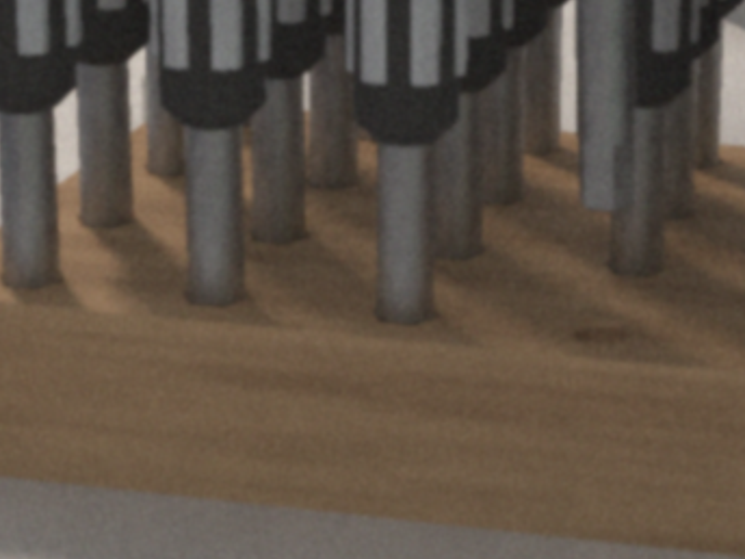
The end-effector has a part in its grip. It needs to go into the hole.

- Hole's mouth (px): (599, 330)
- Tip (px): (606, 204)
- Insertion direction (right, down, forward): [-0.03, 0.96, 0.26]
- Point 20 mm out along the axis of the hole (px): (603, 199)
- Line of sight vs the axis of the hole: 69°
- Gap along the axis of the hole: 19 mm
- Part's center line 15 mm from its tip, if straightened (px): (609, 103)
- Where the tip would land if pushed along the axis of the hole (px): (603, 329)
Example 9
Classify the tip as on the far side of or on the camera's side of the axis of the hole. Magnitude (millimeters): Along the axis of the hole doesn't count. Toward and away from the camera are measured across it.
0 mm
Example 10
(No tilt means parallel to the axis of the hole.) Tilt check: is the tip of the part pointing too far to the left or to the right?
right
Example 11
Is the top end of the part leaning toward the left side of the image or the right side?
Left side
